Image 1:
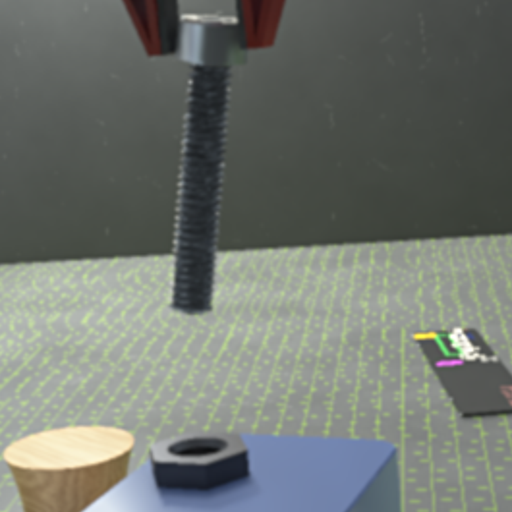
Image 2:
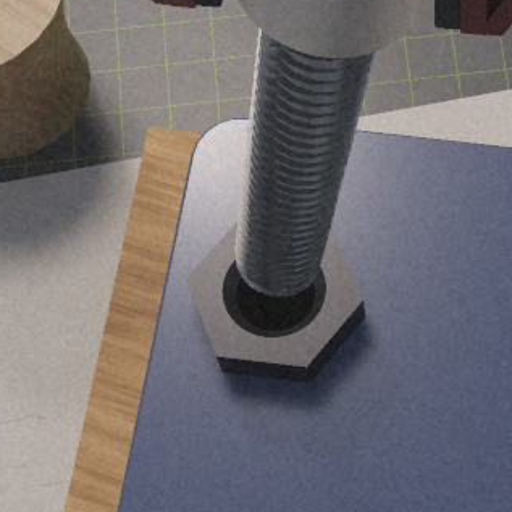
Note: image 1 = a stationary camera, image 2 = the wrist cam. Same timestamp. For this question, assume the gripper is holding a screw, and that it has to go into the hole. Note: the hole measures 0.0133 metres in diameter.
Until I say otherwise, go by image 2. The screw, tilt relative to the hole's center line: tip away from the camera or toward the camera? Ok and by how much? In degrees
4° away
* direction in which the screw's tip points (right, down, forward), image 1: [-0.08, 0.99, 0.15]
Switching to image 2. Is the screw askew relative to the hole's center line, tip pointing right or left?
left
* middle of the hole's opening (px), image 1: [197, 447]
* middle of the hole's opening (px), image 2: [274, 289]
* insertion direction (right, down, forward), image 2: [0.01, 0.33, 0.94]
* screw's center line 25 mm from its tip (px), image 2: [293, 175]
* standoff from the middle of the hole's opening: 42.5 mm
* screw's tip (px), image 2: [277, 258]
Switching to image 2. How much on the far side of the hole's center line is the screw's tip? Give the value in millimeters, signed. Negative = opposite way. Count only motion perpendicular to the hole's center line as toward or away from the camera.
-15.0
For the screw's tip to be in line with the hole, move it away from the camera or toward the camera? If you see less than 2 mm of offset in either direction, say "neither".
away
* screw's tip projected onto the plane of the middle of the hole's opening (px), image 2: [305, 368]
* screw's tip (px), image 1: [190, 309]
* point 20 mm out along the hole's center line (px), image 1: [191, 377]
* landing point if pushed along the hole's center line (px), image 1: [204, 463]
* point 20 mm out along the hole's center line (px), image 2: [260, 236]
